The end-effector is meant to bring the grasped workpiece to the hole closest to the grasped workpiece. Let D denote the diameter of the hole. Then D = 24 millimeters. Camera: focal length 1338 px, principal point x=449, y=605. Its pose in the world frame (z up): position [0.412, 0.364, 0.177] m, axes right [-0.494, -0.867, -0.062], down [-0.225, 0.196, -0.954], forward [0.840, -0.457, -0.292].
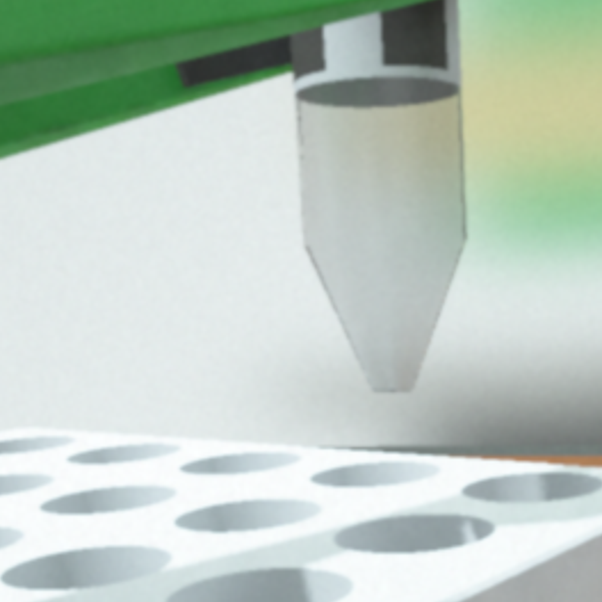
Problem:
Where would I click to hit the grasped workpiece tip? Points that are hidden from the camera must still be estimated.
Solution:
x=392, y=391
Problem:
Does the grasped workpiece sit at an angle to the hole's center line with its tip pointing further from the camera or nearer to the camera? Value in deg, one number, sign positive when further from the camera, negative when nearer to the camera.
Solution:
-5.8
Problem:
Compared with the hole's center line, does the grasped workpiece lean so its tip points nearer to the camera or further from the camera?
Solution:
Nearer
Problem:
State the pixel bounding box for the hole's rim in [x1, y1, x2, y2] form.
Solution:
[332, 513, 495, 554]
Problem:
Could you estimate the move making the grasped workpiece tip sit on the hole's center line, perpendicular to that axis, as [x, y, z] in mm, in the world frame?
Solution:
[2.6, -3.1, 0.0]
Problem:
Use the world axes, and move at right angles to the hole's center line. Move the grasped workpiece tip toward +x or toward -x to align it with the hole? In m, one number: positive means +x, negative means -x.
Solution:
0.0026
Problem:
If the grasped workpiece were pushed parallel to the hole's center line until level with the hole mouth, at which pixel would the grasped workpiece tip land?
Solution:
x=403, y=539
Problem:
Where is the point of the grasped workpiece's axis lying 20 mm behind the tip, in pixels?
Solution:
x=385, y=242
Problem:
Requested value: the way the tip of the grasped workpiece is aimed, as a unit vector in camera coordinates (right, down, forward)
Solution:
[0.04, 0.98, 0.19]
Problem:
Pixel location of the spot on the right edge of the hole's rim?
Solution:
x=495, y=527
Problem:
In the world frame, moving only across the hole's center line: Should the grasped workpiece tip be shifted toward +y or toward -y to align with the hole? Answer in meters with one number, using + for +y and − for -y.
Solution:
-0.0031
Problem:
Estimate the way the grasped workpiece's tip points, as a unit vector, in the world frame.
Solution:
[-0.08, 0.07, -0.99]
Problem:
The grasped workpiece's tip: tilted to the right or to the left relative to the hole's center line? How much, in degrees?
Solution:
Left, 1.5°
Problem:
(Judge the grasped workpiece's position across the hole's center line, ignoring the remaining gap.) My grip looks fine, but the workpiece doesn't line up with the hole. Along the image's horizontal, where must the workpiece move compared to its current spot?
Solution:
To the right of it.
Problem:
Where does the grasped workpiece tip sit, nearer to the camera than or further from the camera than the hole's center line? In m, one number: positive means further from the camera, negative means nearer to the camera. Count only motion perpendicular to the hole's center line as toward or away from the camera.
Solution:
-0.0037
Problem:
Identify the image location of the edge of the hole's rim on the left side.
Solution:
x=332, y=538
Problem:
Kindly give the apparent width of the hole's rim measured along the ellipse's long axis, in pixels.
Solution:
163 px
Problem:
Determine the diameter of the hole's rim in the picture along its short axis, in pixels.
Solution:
39 px
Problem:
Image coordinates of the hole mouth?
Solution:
x=414, y=532
